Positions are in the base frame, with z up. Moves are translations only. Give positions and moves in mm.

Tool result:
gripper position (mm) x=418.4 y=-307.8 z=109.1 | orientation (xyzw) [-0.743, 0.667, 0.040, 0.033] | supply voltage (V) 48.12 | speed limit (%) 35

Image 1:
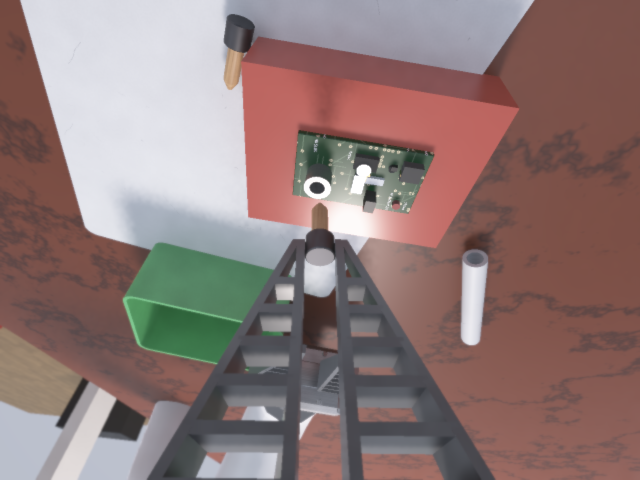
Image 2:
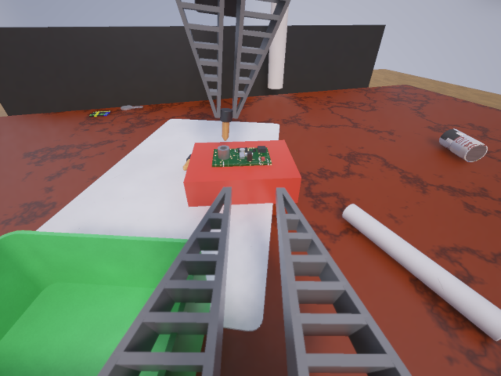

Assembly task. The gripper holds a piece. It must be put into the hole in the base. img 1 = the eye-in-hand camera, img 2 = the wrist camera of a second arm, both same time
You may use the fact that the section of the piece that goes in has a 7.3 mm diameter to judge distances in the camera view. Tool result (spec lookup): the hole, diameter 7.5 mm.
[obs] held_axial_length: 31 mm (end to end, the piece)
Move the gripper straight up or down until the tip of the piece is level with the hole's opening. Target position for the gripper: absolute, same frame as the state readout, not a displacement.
x=418.4 y=-307.8 z=100.2

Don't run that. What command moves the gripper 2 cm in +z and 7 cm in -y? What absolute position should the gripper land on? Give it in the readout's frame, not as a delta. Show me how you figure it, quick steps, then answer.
Now at x=418.4 y=-307.8 z=109.1
Move by x=0.0 y=-70.0 z=20.0
x: 418.4 + 0.0 = 418.4
y: -307.8 - 70.0 = -377.8
z: 109.1 + 20.0 = 129.1
=> x=418.4 y=-377.8 z=129.1
